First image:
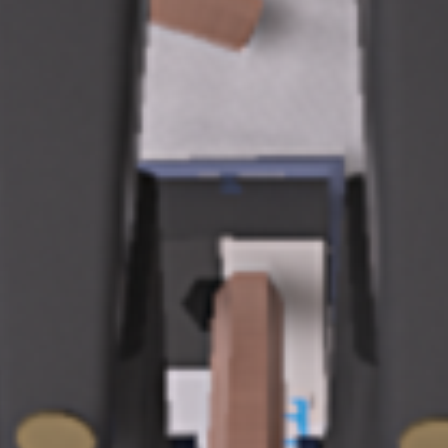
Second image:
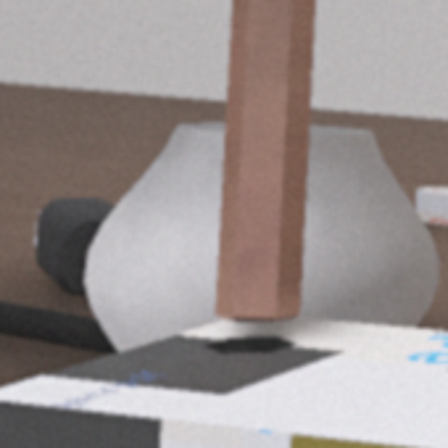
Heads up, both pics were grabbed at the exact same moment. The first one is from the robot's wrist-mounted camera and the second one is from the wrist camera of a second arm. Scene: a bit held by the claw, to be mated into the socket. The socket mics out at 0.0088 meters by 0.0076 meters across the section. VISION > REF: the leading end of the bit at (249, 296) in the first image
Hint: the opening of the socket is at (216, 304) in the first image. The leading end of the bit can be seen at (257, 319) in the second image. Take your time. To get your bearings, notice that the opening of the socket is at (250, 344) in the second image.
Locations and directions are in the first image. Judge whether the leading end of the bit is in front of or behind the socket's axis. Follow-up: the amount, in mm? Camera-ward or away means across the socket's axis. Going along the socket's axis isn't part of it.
in front, 3 mm

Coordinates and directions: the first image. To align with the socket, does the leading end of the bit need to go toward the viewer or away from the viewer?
away

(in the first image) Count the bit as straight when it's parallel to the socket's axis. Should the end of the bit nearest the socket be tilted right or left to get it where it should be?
right

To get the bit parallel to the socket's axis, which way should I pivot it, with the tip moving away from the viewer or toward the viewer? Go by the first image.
toward

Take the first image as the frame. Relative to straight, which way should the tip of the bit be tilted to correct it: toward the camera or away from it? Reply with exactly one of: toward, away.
toward

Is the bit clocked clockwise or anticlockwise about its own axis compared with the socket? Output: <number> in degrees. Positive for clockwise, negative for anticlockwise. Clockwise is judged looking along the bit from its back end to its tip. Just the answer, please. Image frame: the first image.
3

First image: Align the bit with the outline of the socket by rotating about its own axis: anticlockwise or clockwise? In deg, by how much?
anticlockwise, 3°
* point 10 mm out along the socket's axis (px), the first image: (206, 346)
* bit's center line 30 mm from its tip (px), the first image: (247, 430)
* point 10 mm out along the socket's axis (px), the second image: (253, 238)
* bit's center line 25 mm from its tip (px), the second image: (271, 58)
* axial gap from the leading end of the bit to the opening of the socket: 1 mm
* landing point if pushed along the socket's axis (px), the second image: (257, 334)
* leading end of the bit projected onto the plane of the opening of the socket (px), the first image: (250, 290)
